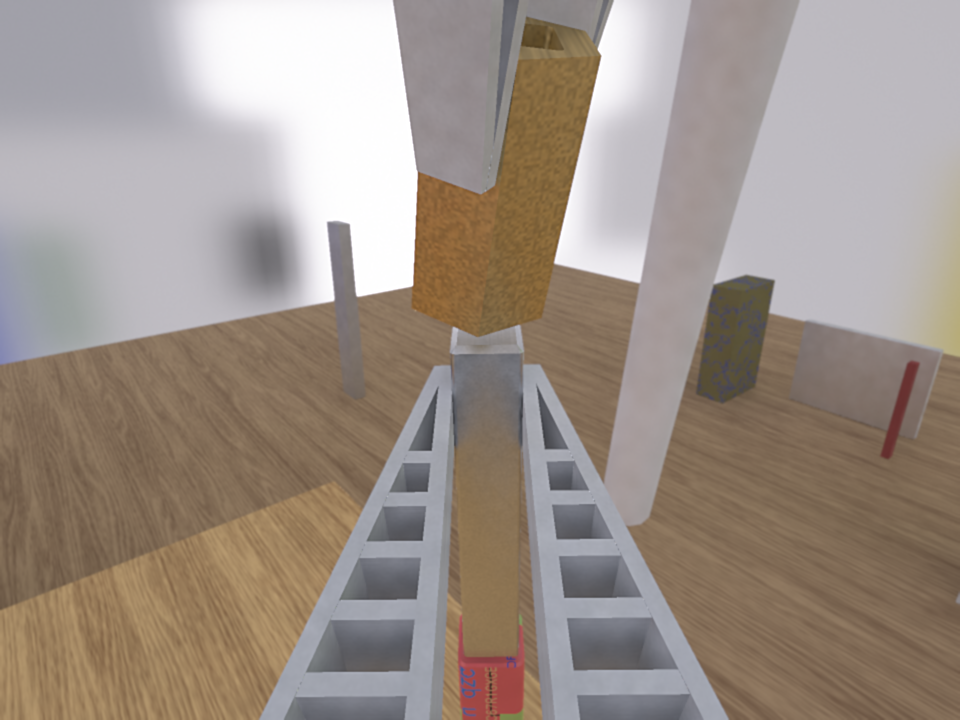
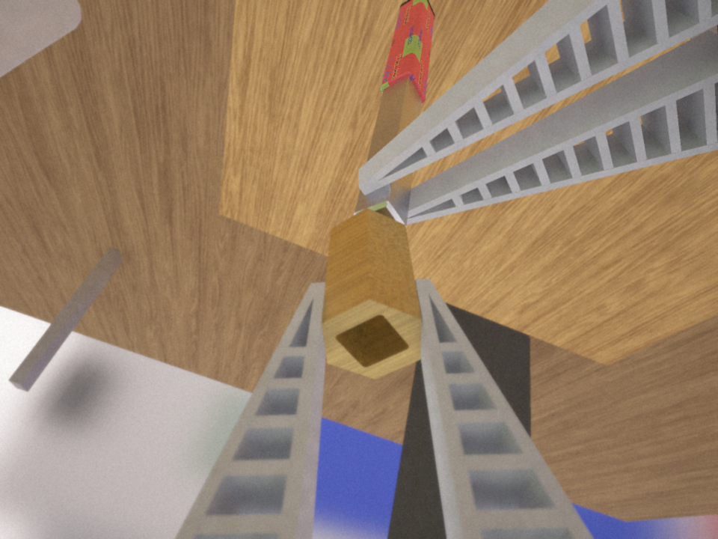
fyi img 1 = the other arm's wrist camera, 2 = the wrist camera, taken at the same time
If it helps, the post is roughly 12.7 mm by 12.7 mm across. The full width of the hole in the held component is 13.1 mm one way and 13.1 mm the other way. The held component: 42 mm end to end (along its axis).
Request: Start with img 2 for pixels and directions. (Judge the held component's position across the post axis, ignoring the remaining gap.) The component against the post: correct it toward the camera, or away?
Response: toward the camera
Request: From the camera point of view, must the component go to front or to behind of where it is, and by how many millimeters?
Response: To front, 4 mm
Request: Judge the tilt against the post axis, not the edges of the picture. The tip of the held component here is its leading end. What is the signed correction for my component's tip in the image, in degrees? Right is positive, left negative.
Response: 7°
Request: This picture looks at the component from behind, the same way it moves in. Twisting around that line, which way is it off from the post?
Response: Counterclockwise.
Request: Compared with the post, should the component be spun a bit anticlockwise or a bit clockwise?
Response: clockwise
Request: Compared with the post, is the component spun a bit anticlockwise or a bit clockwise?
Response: anticlockwise
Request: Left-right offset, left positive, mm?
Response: 2 mm
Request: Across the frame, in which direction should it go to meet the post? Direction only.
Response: right
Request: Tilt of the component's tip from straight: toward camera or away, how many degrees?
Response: Away, 15°
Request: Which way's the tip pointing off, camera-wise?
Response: Away from the camera.
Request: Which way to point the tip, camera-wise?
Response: Toward the camera.
